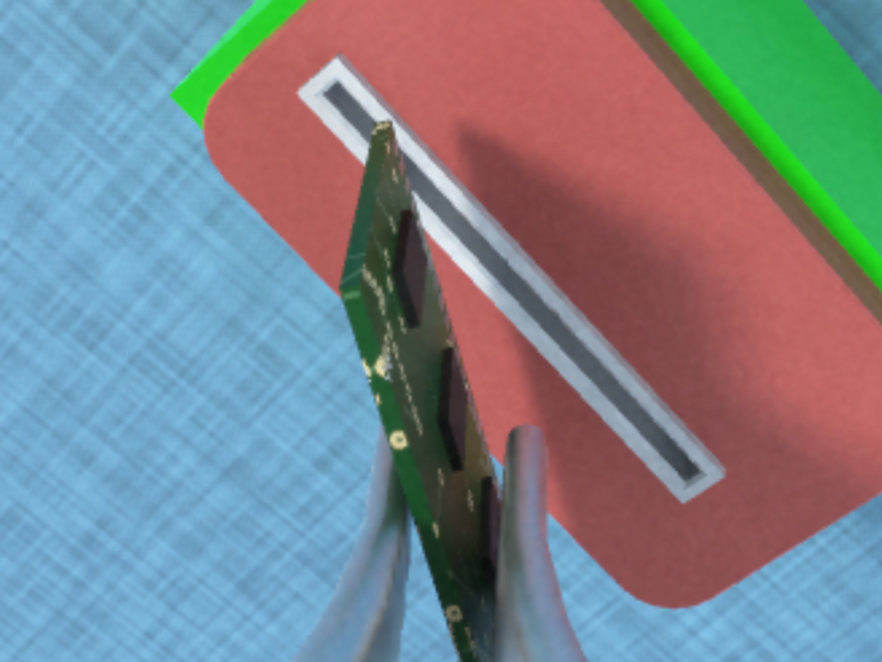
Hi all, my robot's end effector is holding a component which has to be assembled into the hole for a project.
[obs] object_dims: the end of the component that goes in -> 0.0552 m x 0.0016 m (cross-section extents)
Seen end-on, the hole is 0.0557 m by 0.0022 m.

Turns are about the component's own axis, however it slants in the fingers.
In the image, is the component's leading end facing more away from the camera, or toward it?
Away

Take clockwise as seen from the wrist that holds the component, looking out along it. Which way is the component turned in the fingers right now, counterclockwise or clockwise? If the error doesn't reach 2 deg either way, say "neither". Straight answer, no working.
Counterclockwise

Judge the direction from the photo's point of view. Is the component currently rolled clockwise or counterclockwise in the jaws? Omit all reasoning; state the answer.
Counterclockwise

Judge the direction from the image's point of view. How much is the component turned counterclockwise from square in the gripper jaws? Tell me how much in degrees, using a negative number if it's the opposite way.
18.7

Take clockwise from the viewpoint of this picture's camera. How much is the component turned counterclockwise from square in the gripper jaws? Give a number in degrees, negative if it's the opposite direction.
18.7
